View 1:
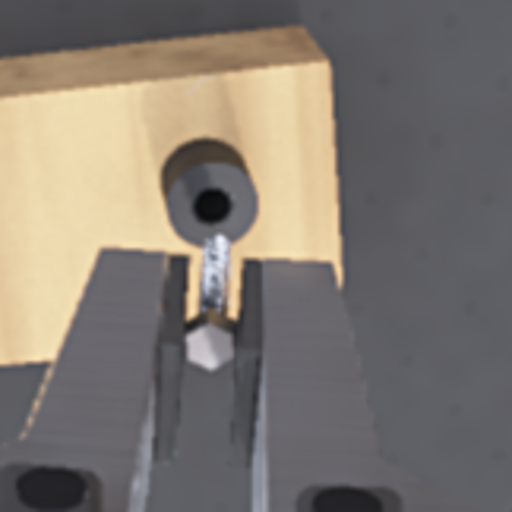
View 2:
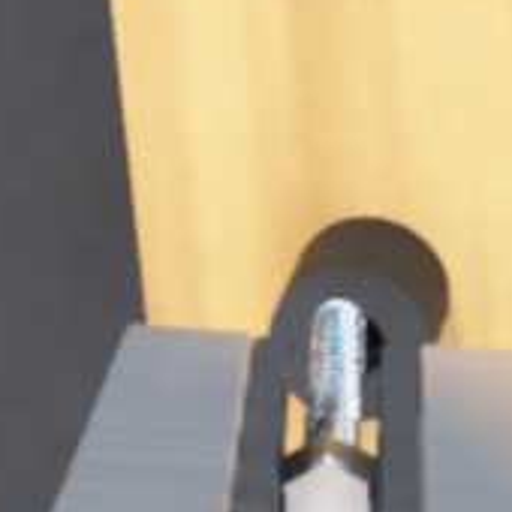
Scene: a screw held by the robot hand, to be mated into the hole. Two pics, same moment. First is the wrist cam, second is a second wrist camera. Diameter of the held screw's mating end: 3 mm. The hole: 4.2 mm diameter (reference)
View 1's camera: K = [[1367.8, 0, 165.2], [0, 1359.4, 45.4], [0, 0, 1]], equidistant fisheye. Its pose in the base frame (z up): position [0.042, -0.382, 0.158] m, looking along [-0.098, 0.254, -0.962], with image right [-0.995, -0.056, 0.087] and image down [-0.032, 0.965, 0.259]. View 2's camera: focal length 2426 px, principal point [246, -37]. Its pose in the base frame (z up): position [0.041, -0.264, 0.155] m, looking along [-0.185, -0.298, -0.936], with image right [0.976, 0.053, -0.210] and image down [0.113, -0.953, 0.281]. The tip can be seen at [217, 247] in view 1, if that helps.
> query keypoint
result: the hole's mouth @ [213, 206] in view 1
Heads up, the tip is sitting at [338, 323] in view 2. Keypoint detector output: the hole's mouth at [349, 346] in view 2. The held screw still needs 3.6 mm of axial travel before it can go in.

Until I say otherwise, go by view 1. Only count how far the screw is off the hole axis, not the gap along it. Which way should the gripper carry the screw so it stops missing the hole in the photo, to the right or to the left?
It should carry it to the right.
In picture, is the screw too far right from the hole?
No
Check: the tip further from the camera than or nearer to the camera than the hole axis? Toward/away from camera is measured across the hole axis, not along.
further
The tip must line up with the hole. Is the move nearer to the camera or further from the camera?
nearer
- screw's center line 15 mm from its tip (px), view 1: [212, 312]
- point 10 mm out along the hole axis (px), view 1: [225, 243]
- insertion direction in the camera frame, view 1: [-0.09, -0.26, 0.96]
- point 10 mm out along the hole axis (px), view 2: [318, 422]
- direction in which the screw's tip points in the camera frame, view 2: [0.06, -0.27, 0.96]
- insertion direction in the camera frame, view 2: [0.21, -0.28, 0.94]
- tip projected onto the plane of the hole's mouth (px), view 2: [349, 297]
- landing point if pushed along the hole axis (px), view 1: [213, 234]
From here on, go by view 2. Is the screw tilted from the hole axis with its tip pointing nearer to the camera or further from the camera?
further
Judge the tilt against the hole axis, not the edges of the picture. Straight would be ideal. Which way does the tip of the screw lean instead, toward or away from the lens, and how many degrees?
Away from the lens, 4°
